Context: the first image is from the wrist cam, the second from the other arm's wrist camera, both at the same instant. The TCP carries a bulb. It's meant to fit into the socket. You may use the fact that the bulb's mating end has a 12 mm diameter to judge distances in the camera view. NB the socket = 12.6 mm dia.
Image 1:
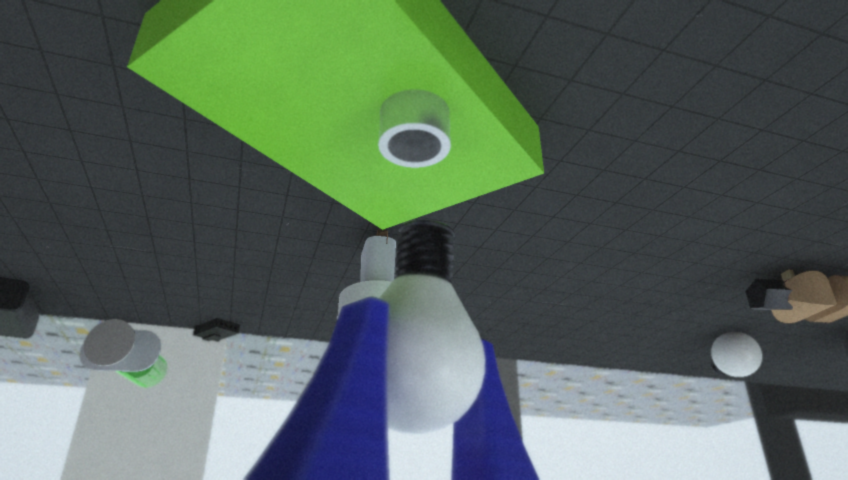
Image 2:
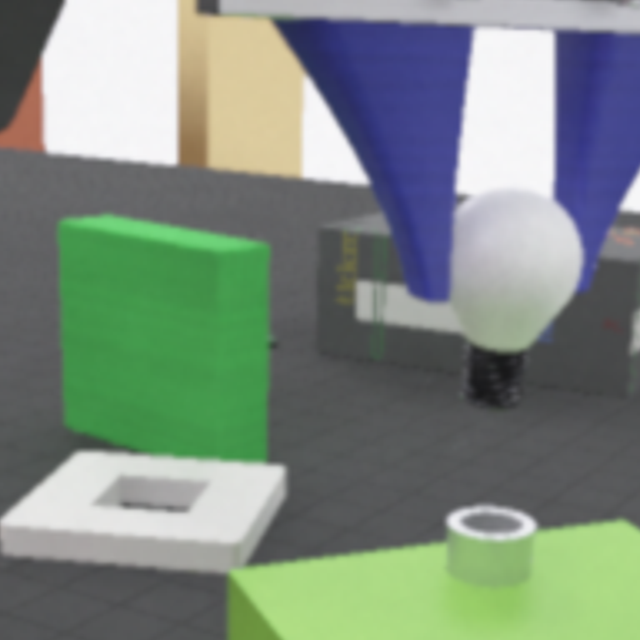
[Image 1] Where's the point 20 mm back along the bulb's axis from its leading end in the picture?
(419, 324)

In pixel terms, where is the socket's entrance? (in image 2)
(491, 522)

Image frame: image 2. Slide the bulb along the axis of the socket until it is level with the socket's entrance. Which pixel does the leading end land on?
(482, 516)

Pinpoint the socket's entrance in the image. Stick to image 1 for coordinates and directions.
(414, 146)

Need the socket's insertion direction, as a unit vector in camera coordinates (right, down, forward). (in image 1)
[0.00, -0.89, 0.46]

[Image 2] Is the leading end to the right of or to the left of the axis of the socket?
left

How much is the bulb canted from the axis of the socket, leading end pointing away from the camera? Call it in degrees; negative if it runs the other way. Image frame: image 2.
5

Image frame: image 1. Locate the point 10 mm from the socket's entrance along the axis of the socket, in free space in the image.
(414, 182)

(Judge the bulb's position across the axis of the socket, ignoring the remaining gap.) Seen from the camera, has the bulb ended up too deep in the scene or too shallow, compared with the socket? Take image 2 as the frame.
Too deep

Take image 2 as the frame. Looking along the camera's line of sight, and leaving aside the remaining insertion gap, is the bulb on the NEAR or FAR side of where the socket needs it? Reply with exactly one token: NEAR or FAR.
FAR

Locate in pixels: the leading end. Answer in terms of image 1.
(427, 230)

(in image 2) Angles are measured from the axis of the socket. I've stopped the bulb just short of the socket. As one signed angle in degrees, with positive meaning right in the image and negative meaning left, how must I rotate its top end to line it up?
-4°

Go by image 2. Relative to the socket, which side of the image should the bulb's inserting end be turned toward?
Right

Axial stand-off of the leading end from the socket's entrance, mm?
23.5 mm

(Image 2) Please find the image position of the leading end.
(490, 399)

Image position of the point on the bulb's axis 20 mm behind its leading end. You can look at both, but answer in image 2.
(503, 298)

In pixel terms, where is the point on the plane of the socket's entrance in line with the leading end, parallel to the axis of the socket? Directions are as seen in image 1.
(427, 141)

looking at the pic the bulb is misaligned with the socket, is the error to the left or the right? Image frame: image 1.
to the right

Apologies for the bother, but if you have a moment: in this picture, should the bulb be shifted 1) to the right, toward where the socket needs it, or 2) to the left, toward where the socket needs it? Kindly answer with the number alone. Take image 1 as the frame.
2
